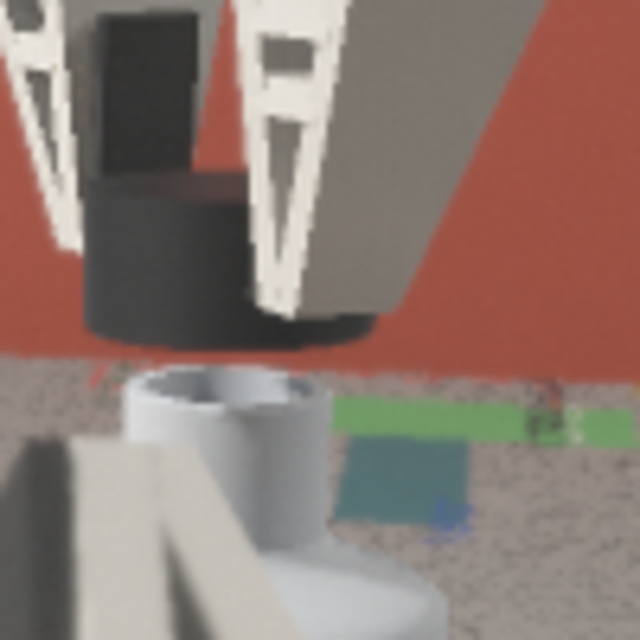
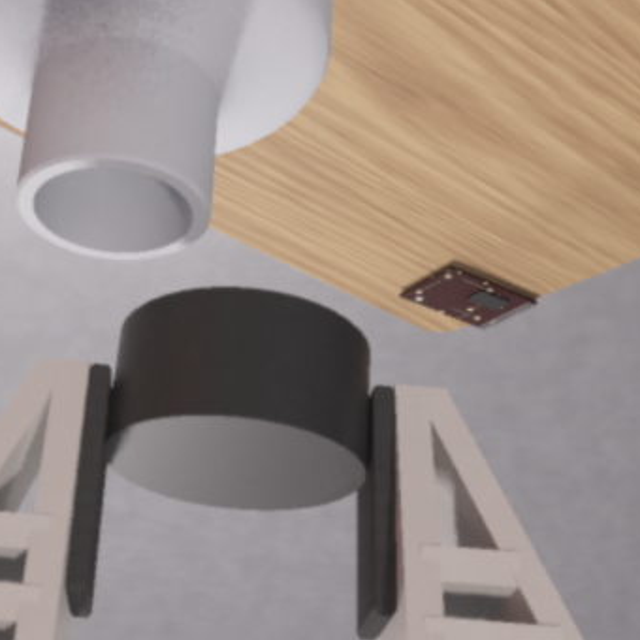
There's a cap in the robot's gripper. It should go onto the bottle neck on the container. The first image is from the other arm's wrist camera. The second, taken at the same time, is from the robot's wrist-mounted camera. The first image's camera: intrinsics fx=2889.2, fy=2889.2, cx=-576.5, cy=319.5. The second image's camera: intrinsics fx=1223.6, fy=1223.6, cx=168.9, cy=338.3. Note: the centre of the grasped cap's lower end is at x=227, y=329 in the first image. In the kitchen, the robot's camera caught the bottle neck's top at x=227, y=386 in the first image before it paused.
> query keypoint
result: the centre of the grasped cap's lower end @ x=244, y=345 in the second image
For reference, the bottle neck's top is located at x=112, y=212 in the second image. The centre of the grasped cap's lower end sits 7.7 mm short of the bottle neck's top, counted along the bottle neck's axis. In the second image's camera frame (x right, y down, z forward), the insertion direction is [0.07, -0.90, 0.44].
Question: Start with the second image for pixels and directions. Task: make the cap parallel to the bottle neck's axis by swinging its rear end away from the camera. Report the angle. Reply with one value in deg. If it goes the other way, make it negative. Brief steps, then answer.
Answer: Leading end at x=244, y=345
10 mm back along its center line: x=234, y=451
If it were straight, that would be at x=239, y=452
The difference has a component of 0.0 px closer to the camera
At about 4.3 px/mm, that's 0.0 / 4.3 = 0.0 mm
Its rear end leans asin(0.0 / 10) = 0° that way
Final answer: 0

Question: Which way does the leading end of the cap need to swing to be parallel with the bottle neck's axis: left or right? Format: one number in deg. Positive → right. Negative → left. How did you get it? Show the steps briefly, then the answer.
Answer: Leading end at x=244, y=345
10 mm back along its center line: x=234, y=451
If it were straight, that would be at x=239, y=452
The difference has a component of 4.4 px left
At about 11.88 px/mm, that's 4.4 / 11.88 = 0.4 mm
Its rear end leans asin(0.4 / 10) = 2° that way, so its leading end points right
Final answer: -2

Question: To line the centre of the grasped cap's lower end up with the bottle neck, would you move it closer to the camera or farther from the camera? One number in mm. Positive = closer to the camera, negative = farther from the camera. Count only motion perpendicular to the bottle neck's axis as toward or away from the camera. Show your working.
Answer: The second image: leading end at x=244, y=345, bottle neck at x=112, y=212
The first image: leading end at x=227, y=329, bottle neck at x=227, y=386
Let g be the gap along the axis, d the offset away from the second image's camera, and s the offset to the right in the second image
s ≈ 12.3 mm
In the second image it looks 10.2 mm out along the axis: 0.85 g + 0.52 d - 0.04 s = 10.2
In the first image it looks -0.1 mm across the axis (right is positive): -0.85 d + 0.53 s = -0.1
Solving: g = 7.8 mm, d = 7.8 mm
Final answer: 7.8
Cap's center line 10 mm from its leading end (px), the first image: x=229, y=202
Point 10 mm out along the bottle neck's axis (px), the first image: x=230, y=268
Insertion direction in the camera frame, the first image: [0.02, 0.98, 0.19]
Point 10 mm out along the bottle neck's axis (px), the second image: x=101, y=317
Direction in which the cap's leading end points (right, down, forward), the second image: [0.11, -0.89, 0.44]
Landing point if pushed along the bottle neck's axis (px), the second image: x=248, y=268
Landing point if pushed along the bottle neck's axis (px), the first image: x=225, y=426

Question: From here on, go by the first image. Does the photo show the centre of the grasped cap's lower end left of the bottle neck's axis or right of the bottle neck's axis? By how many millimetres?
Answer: 0.1 mm left
